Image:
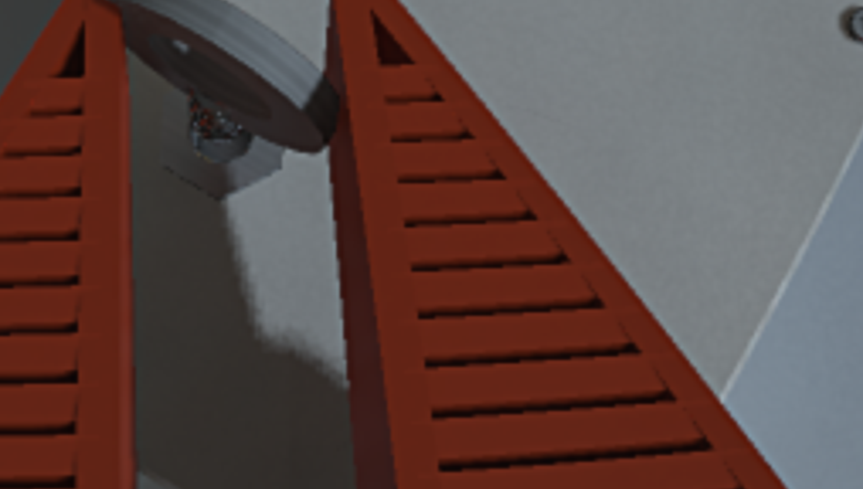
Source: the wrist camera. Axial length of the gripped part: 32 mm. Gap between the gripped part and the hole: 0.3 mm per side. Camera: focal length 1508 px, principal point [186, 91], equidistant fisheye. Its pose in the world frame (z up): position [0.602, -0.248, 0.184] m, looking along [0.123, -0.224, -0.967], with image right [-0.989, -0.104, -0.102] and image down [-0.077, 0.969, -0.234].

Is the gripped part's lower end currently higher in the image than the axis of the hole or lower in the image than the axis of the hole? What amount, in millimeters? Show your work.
Bottom at [218, 115], hole at [221, 130]
Gap along the axis ≈ 7.6 mm
Pushed straight in, it lands at [224, 130]
Its miss has a component of 0.9 px toward the bottom of the picture
Scale that way ≈ 9.32 px/mm
Offset = 0.9 / 9.32 = 0.1 mm
Final answer: 0.1 mm lower

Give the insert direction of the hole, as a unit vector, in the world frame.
[0.00, 0.00, -1.00]

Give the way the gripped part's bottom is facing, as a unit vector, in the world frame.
[0.09, 0.02, -1.00]

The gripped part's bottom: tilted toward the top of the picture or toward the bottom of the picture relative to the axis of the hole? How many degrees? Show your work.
Bottom at [218, 115]
30 mm back along its center line: [222, 29]
If it were straight, that would be at [187, 33]
The difference has a component of 3.4 px toward the top of the picture
At about 11.91 px/mm, that's 3.4 / 11.91 = 0.3 mm
Its upper end leans asin(0.3 / 30) = 1° that way, so its bottom points toward the bottom of the picture
Final answer: 1° down

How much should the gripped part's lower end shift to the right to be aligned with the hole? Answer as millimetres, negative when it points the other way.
-0.2

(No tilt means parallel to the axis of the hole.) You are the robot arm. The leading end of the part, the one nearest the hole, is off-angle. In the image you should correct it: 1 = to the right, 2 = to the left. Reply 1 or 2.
1
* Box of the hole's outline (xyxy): [190, 99, 253, 161]
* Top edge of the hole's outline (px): [221, 99]
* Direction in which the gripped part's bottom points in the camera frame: [0.01, 0.24, 0.97]
